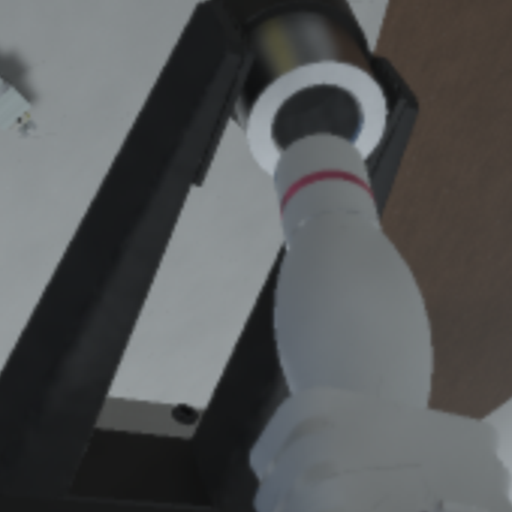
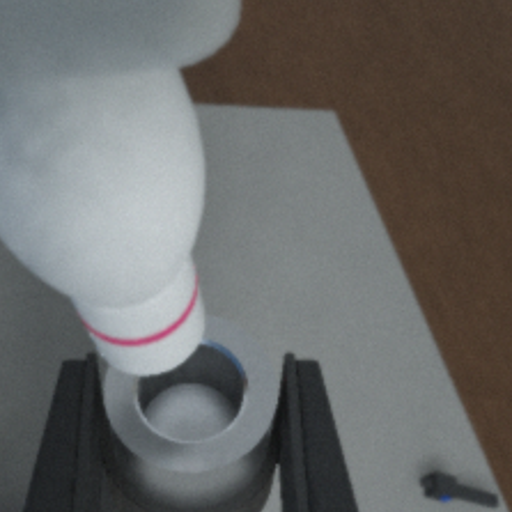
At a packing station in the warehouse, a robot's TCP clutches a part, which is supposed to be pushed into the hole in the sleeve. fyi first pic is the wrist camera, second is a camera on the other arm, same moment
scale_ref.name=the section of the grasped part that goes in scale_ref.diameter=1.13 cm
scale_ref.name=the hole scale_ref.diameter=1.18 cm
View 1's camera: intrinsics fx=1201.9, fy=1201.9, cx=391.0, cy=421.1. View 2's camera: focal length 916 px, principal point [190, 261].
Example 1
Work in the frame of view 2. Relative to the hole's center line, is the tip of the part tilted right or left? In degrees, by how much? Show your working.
Tip at [148, 323]
30 mm back along its center line: [81, 142]
If it were straight, that would be at [132, 120]
The difference has a component of 51.6 px left
At about 14.13 px/mm, that's 51.6 / 14.13 = 3.7 mm
Its tail end leans asin(3.7 / 30) = 7° that way, so its tip points right
Answer: right, 7 degrees

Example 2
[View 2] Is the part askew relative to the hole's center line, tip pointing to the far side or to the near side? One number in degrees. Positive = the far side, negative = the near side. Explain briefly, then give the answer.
Tip at [148, 323]
30 mm back along its center line: [81, 142]
If it were straight, that would be at [132, 120]
The difference has a component of 18.0 px to the near side
At about 10.78 px/mm, that's 18.0 / 10.78 = 1.7 mm
Its tail end leans asin(1.7 / 30) = 3° that way, so its tip points to the far side
Answer: +3

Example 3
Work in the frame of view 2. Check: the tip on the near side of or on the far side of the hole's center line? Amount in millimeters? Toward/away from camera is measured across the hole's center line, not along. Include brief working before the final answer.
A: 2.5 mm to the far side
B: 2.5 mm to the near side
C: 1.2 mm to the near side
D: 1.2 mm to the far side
View 2: tip at [148, 323], hole at [190, 388]
View 1: tip at [319, 170], hole at [317, 125]
Let g be the gap along the axis, d the offset away from view 2's camera, and s the offset to the right in view 2
s ≈ -4.1 mm
In view 2 it looks 6.3 mm out along the axis: 0.42 g + 0.91 d + 0.04 s = 6.3
In view 1 it looks 5.0 mm out along the axis: 0.62 g - 0.57 d + 0.54 s = 5.0
Solving: g = 12.8 mm, d = 1.2 mm
Answer: D

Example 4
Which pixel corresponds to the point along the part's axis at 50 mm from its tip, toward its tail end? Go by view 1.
[384, 490]

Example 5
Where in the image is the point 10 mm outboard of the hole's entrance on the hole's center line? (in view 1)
[338, 171]

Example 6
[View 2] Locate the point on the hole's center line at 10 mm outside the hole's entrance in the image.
[190, 346]

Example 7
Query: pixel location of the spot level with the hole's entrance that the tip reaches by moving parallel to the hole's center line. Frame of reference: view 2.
[153, 379]

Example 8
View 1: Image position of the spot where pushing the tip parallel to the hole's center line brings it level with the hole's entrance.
[294, 110]
